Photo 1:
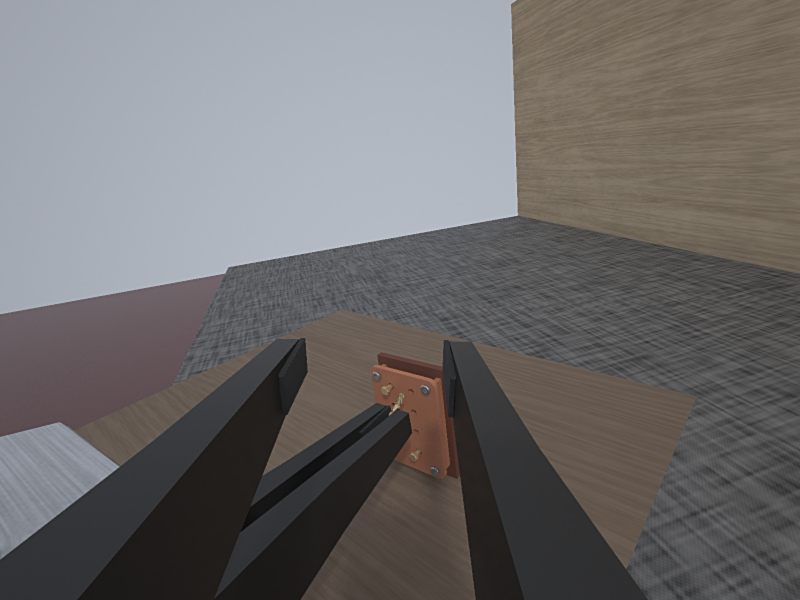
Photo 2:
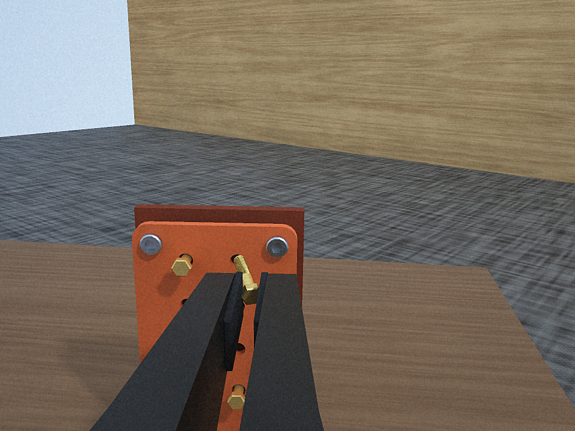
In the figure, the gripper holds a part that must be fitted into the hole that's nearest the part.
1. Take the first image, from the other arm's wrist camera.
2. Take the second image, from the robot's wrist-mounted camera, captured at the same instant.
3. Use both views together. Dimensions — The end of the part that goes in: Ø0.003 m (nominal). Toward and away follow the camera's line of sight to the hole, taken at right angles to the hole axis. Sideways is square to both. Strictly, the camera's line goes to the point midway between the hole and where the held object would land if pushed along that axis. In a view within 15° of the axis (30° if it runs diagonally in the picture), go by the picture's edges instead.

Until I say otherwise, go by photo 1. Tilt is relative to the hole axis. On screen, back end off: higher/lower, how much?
Lower, 21°

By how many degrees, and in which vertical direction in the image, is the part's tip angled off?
21° up

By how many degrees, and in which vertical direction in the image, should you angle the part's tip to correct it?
21° down

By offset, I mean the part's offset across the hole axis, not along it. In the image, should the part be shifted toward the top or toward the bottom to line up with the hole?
Toward the bottom

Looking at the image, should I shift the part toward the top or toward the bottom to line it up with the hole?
Shift it toward the bottom of the image.

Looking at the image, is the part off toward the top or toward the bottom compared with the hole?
It's off toward the top of the image.

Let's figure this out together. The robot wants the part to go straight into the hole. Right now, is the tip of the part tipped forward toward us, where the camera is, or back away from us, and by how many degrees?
Back away from us, 4 degrees.

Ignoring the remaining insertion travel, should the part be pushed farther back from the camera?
Yes.

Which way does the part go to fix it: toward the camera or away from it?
Away from the camera, 4 mm.

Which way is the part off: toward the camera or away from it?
Toward the camera, 4 mm.
